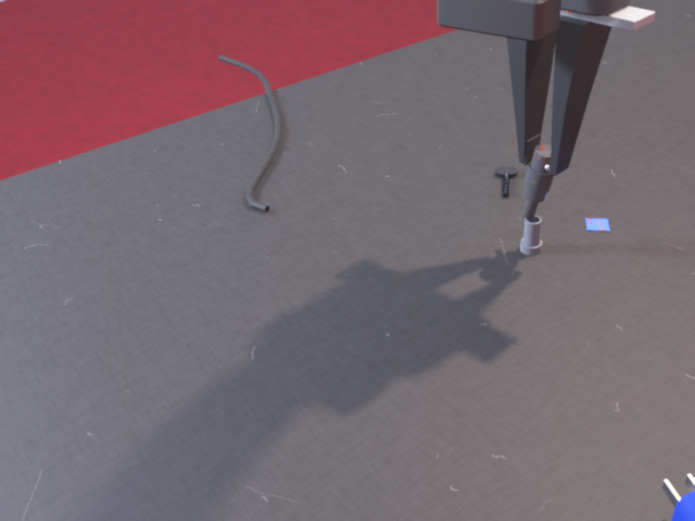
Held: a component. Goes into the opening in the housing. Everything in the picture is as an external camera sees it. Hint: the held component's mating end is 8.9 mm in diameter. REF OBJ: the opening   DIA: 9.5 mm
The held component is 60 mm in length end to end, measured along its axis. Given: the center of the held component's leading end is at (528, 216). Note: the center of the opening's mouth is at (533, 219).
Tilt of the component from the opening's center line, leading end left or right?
left
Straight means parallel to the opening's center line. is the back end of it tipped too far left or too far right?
right
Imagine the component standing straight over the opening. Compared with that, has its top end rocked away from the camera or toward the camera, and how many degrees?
Toward the camera, 6 degrees.
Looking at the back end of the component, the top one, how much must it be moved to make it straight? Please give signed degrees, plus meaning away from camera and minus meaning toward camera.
+6°
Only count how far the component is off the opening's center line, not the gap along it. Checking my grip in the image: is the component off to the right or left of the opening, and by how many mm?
Left, 4 mm
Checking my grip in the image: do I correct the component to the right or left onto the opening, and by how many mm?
Right, 4 mm
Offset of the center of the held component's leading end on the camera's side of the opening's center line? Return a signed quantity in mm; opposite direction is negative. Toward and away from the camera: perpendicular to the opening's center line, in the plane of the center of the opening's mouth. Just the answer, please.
-2
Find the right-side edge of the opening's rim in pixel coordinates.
(539, 219)
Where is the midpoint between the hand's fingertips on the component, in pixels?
(543, 166)
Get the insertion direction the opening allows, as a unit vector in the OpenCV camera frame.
[0.06, 0.82, 0.57]
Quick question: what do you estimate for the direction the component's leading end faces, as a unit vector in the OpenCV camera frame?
[-0.07, 0.73, 0.68]
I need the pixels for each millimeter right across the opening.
1.4
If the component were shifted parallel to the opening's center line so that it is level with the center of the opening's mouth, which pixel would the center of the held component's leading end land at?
(528, 217)
